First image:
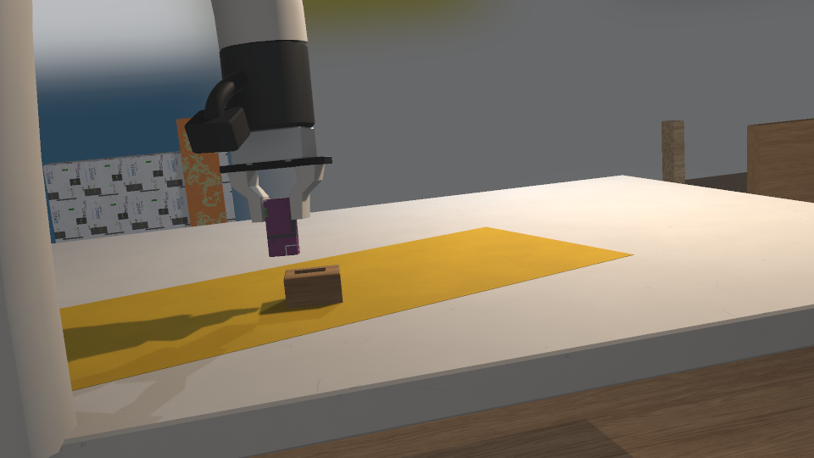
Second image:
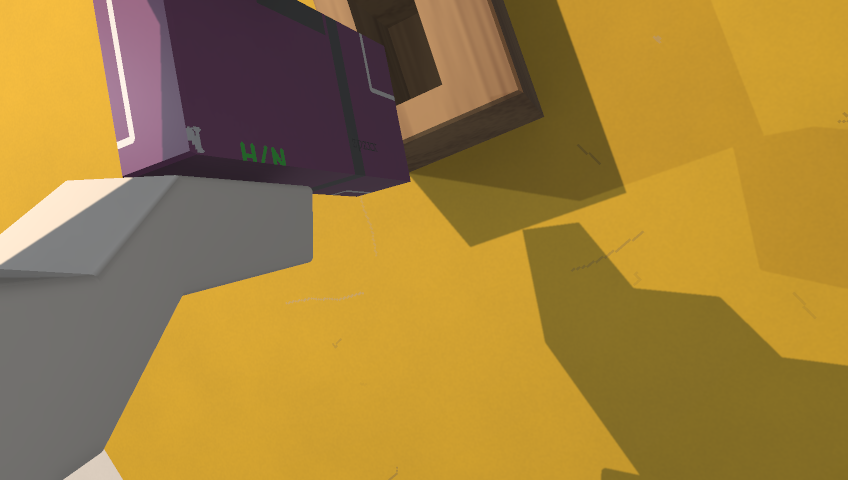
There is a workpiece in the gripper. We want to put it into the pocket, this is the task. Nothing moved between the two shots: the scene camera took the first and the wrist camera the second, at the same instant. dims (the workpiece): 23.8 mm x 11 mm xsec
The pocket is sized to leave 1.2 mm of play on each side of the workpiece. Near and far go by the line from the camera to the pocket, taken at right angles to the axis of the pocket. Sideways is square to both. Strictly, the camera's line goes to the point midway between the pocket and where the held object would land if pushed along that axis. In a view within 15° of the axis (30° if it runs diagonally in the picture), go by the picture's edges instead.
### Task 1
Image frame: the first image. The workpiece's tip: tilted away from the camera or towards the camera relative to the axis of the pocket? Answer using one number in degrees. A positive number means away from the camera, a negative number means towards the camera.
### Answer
-5
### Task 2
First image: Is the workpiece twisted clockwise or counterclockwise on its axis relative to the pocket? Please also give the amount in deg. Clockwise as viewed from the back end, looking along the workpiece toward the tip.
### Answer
clockwise, 7°
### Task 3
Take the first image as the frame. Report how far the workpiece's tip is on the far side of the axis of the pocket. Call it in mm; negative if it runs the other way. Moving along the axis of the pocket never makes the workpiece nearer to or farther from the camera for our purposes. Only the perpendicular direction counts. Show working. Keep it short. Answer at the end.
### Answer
The first image: tip at [284, 255], pocket at [309, 270]
The second image: tip at [371, 123], pocket at [392, 37]
Let g be the gap along the axis, d the offset away from the first image's camera, and s the offset to the right in the first image
s ≈ -19.0 mm
In the first image it looks 15.2 mm out along the axis: 0.98 g + 0.22 d = 15.2
In the second image it looks 13.6 mm across the axis (down is positive): 0.89 d - 0.47 s = 13.6
Solving: g = 14.3 mm, d = 5.2 mm
=> +5.2
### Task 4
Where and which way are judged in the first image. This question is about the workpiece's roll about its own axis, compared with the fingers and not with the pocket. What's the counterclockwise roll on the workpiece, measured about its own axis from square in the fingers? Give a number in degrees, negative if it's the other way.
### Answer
+12
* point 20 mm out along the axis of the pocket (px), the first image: [307, 247]
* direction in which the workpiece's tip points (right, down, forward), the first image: [0.09, 0.99, 0.08]
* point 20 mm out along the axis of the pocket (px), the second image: [344, 0]
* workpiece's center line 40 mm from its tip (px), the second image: [191, 72]
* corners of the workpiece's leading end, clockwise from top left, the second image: [335, 69], [383, 50], [409, 179], [359, 193]
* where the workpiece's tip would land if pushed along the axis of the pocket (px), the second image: [403, 136]
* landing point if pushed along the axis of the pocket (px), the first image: [286, 272]
